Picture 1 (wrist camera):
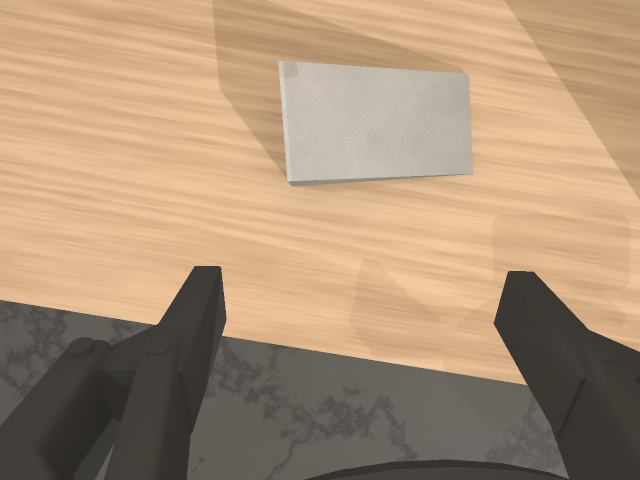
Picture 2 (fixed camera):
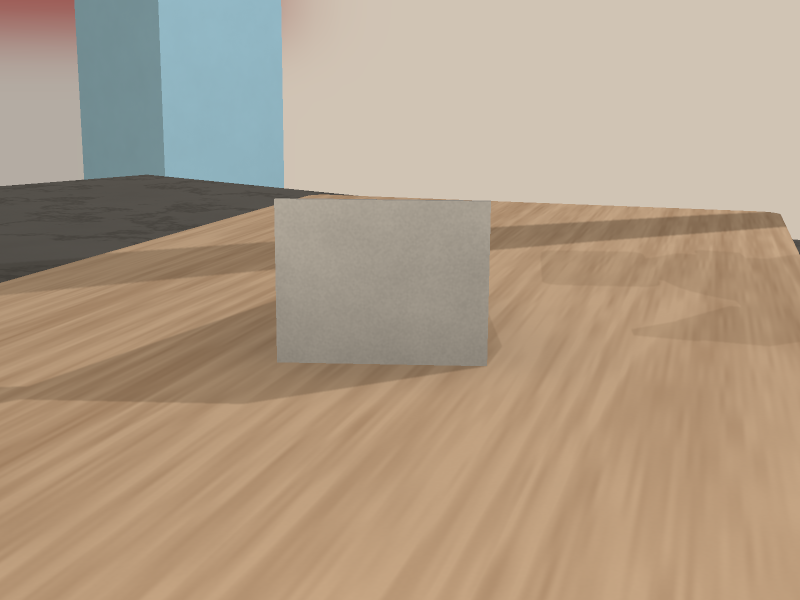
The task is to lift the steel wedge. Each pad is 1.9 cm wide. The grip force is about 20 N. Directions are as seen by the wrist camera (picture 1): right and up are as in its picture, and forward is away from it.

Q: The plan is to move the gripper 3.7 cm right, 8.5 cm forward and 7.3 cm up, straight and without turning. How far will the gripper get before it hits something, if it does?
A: About 9.7 cm

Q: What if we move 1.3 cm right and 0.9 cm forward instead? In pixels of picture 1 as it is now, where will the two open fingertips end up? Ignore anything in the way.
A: (272, 290) and (529, 294)

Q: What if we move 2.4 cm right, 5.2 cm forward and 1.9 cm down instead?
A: (312, 325) and (505, 328)

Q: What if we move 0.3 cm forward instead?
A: (226, 293) and (496, 297)

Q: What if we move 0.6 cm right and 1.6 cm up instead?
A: (244, 236) and (520, 241)

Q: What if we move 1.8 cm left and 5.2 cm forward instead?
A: (207, 278) and (401, 281)

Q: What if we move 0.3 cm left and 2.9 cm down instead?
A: (212, 399) and (489, 402)
